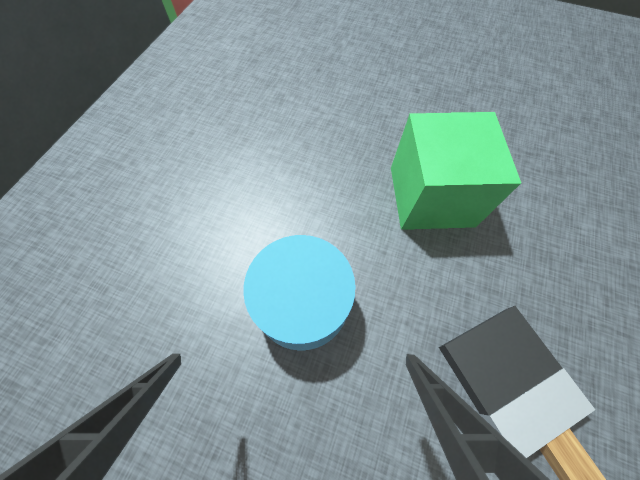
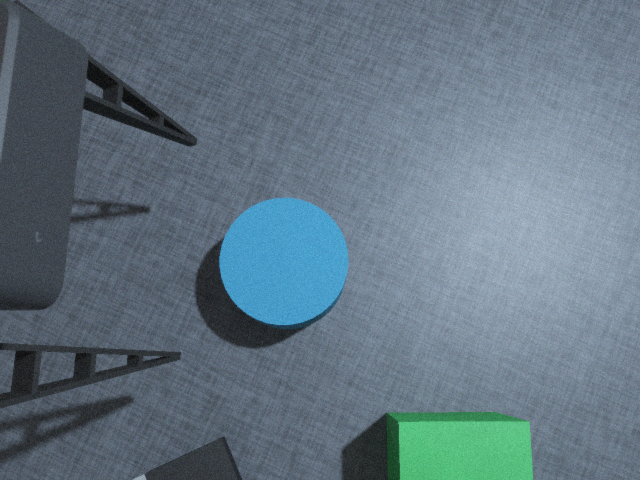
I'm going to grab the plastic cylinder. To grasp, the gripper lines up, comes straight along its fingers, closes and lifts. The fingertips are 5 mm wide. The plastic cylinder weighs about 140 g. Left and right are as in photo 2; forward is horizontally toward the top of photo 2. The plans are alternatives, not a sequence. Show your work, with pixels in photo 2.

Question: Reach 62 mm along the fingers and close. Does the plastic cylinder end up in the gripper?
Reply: Open fingertips: (264, 356) and (273, 177)
Their height above the table: 28 mm
Way in: clear.
The fingers overlap it by 18 mm from their tips.
Width at the pads: 65 mm
Once gripped, the pads press on it about 15° from head-on.
Weight: about 140 g
Center of mass: (286, 266)
The pads can hold that.
Answer: Yes.

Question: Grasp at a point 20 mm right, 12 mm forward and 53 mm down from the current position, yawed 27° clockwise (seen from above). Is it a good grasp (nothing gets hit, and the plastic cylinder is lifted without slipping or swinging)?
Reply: Open fingertips: (195, 319) and (285, 166)
Their height above the table: 26 mm
Way in: clear.
The fingers overlap it by 14 mm from their tips.
They meet a corner or a slope.
That's too steep for friction to hold.
Answer: No

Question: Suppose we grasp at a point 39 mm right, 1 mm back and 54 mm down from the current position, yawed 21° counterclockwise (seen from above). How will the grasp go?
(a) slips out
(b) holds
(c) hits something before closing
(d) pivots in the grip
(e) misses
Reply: Open fingertips: (248, 183) and (304, 351)
Their height above the table: 25 mm
Way in: clear.
The fingers overlap it by 22 mm from their tips.
Width at the pads: 67 mm
Once gripped, the pads press on it about 5° from head-on.
Weight: about 140 g
Center of mass: (286, 266)
The pads can hold that.
Answer: b
